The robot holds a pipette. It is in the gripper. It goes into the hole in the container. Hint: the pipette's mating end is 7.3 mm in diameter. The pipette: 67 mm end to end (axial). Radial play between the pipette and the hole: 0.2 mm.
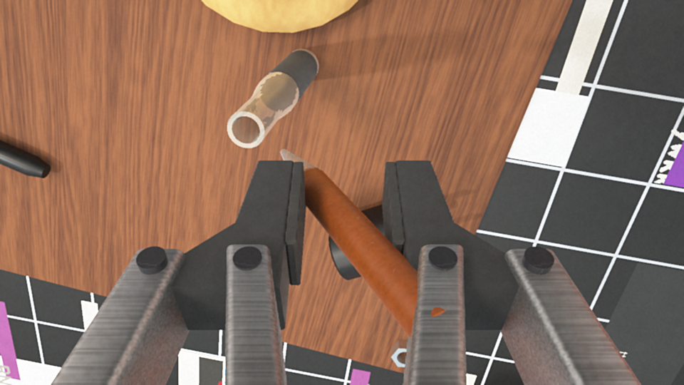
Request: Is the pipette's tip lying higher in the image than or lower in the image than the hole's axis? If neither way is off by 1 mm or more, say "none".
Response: lower
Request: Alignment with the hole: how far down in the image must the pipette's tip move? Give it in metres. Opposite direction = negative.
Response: -0.0018
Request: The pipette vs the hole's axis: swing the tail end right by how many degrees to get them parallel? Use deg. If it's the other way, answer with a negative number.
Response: -32
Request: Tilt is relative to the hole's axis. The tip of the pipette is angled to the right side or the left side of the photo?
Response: It is angled to the left side.
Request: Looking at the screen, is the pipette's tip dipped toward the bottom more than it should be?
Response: No
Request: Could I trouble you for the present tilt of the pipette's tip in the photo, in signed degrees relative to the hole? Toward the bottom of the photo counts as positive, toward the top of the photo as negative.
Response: -4°
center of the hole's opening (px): [245, 130]
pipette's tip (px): [283, 151]
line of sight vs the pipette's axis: 31°
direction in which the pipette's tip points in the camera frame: [-0.43, -0.46, 0.78]
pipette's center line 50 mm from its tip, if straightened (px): [214, 265]
